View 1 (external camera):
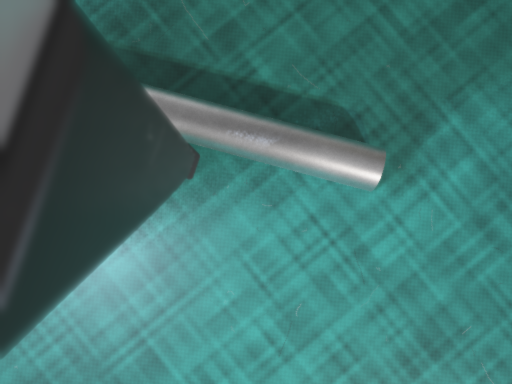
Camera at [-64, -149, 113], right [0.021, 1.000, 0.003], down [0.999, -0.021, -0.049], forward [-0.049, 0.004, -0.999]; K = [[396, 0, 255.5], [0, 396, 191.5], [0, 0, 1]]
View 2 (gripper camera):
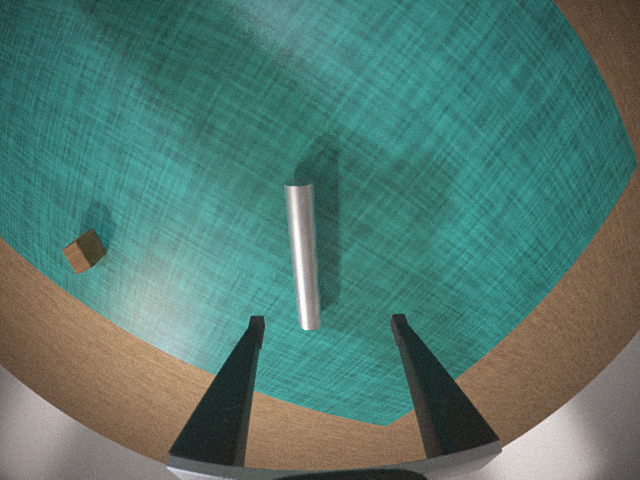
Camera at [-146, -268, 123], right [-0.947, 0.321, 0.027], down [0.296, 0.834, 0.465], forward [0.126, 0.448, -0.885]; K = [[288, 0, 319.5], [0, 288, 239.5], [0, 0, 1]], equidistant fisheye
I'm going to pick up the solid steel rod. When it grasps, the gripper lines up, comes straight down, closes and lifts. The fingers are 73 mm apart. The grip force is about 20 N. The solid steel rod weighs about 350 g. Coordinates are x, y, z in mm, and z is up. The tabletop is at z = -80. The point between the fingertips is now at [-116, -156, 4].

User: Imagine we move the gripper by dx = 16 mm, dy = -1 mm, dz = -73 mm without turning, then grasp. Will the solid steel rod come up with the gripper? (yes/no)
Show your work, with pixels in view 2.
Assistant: Open fingertips: [257, 260] and [350, 260]
Their height above the table: 11 mm
Way in: clear.
The fingers overlap it by 10 mm from their tips.
Width at the pads: 20 mm
Once gripped, the pads press on it about 5° from head-on.
Weight: about 350 g
Center of mass: [305, 262], 2 mm horizontally from the middle of where it's gripped
The pads can hold that.
Answer: yes
